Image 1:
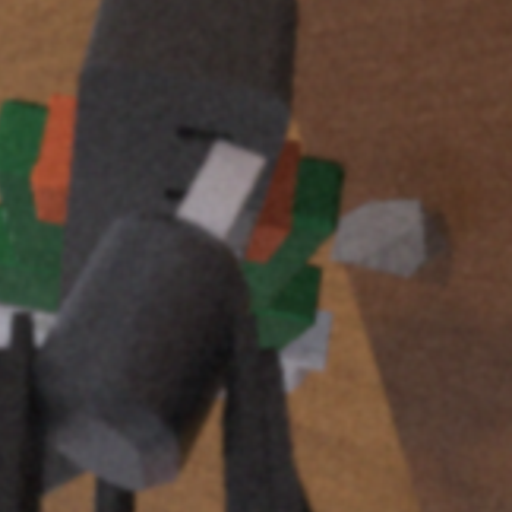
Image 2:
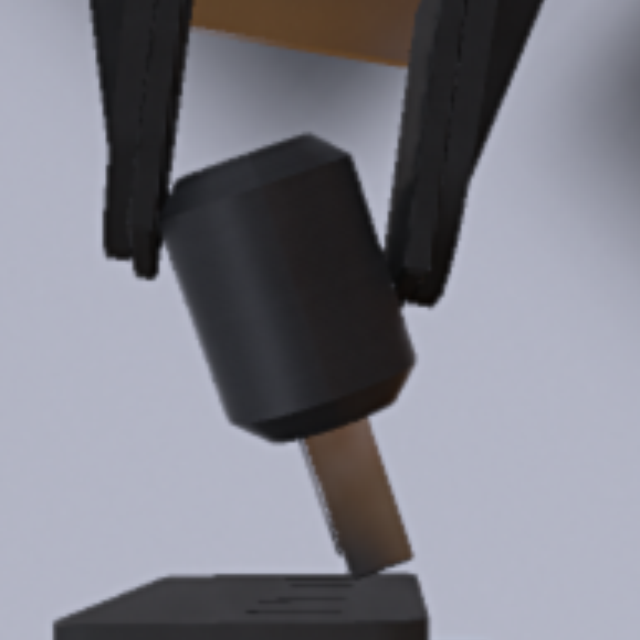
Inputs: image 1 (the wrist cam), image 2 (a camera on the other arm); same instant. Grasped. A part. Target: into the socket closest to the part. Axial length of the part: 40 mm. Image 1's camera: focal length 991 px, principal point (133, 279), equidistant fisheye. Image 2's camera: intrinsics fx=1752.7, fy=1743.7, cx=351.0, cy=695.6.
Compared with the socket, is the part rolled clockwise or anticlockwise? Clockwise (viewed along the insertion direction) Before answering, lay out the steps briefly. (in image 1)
Across its tip, its midline runs from (218, 169) to (262, 187)
Matched to the socket, that would run from (218, 168) to (262, 189)
So it's rolled about 7° anticlockwise
Final answer: anticlockwise
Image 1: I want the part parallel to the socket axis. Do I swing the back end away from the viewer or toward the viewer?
toward
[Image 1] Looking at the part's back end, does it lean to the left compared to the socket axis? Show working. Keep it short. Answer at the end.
Tip at (240, 178)
30 mm back along its center line: (134, 376)
If it were straight, that would be at (215, 383)
The difference has a component of 82.3 px to the left
At about 8.76 px/mm, that's 82.3 / 8.76 = 9.4 mm
Its back end leans asin(9.4 / 30) = 18° that way, so its tip points to the right
Final answer: yes
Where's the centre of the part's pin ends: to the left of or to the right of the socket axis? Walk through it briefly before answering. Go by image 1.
Tip at (240, 178), socket at (197, 167)
Gap along the axis ≈ 2.2 mm
Pushed straight in, it lands at (241, 165)
Its miss has a component of 43.9 px to the right
Scale that way ≈ 7.64 px/mm
Offset = 43.9 / 7.64 = 5.7 mm
Final answer: right
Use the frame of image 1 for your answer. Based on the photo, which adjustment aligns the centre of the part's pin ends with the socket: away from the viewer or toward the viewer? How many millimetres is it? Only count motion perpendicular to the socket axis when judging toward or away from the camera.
1.6 mm away
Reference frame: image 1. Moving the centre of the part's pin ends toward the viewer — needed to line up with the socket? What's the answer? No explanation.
no
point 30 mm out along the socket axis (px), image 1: (166, 366)
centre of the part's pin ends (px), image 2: (374, 557)
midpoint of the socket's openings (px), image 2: (317, 581)
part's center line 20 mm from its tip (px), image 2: (309, 364)
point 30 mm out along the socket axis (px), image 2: (312, 269)
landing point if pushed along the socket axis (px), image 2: (374, 579)
